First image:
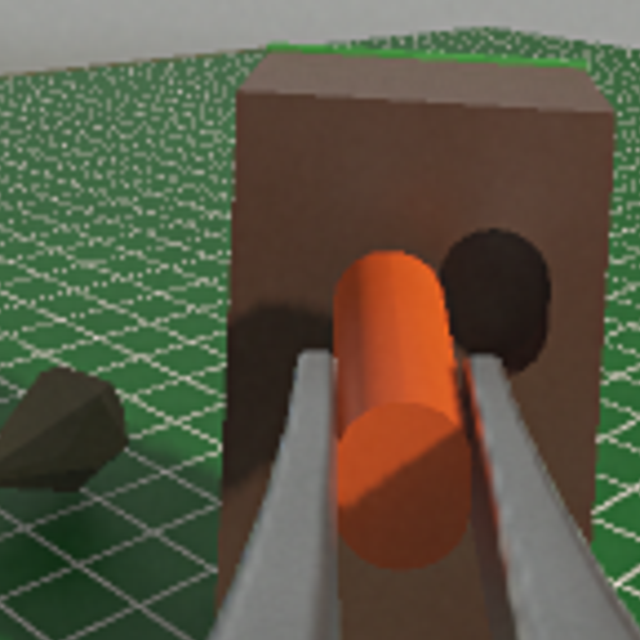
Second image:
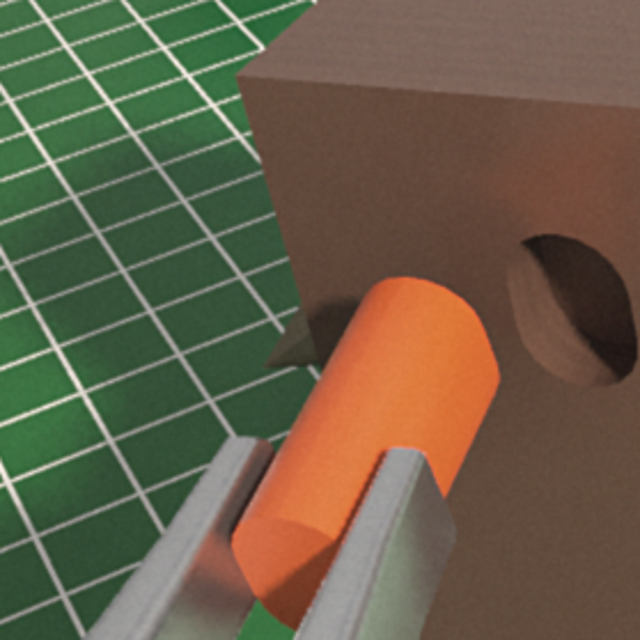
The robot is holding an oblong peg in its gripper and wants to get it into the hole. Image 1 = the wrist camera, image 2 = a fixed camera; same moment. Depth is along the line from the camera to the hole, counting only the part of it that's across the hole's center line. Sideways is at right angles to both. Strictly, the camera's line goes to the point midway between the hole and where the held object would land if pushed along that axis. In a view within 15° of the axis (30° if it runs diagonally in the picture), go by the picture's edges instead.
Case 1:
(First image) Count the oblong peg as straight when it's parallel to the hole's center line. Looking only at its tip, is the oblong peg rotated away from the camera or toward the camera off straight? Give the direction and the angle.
Toward the camera, 9°
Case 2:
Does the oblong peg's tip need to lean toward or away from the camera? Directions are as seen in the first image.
It needs to lean away from the camera.
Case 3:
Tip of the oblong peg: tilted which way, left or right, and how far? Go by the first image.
4° to the left
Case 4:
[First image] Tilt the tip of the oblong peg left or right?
Right
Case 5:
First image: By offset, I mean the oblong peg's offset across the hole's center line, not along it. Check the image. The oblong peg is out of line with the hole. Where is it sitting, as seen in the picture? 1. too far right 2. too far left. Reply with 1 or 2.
2
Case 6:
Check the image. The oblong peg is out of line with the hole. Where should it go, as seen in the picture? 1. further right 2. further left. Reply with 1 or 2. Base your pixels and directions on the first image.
1
